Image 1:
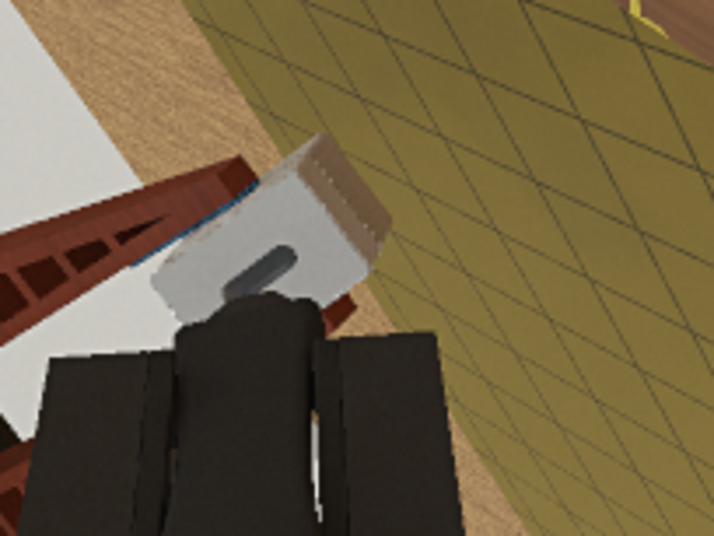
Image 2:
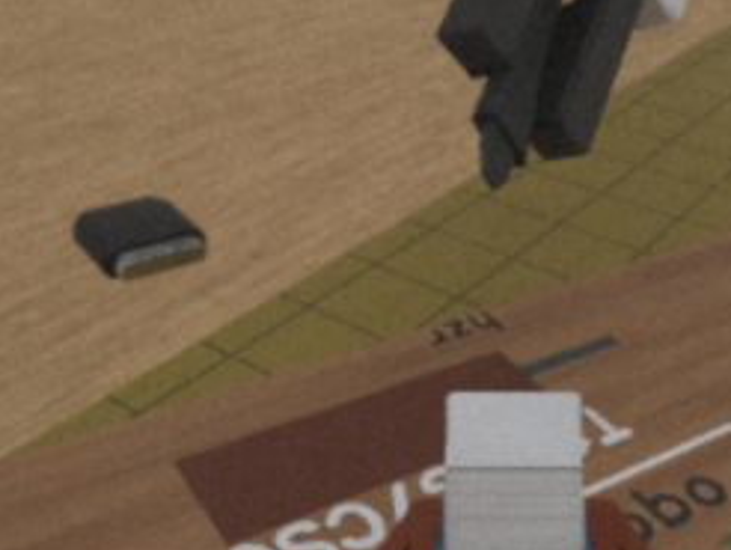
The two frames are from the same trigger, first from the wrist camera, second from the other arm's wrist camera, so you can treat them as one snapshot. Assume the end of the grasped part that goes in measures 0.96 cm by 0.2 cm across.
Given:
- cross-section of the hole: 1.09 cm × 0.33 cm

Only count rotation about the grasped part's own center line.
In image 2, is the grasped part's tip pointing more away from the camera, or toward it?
Toward

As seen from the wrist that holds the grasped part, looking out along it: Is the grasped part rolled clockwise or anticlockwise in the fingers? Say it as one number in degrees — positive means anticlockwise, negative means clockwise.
10
